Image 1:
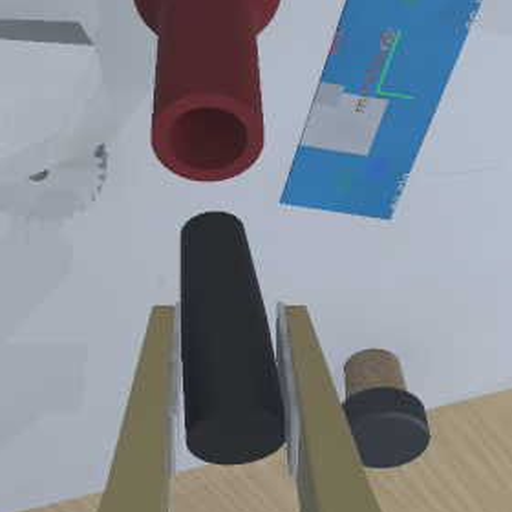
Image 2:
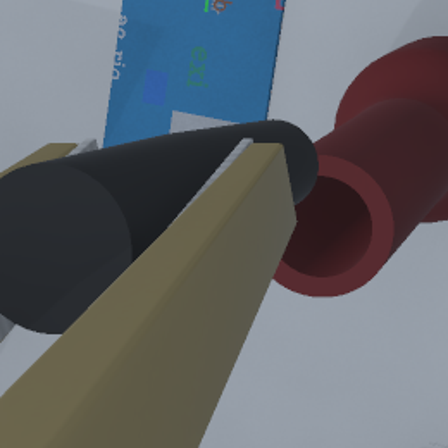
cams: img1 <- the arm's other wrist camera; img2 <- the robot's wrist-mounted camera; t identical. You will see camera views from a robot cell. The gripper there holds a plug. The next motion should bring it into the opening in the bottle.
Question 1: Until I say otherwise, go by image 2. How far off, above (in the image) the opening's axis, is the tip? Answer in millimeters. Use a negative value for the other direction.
12.8
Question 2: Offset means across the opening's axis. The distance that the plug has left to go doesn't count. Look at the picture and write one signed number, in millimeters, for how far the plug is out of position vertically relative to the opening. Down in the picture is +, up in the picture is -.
-12.8 mm
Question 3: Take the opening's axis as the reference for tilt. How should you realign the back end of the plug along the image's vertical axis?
Tilt it down
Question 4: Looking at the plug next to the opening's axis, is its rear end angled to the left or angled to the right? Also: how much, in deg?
Left, 5°
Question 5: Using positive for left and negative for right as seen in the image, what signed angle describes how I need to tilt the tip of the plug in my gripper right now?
5°
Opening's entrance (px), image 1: (207, 139)
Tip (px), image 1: (212, 233)
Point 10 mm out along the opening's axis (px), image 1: (207, 173)
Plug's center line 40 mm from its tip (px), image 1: (236, 429)
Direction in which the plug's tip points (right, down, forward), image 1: [-0.09, -0.60, 0.80]
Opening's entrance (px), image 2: (319, 226)
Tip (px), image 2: (275, 164)
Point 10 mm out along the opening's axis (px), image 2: (292, 250)
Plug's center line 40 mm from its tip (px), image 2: (59, 245)
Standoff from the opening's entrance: 12.3 mm
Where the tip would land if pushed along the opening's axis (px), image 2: (309, 142)
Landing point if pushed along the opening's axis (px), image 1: (212, 188)
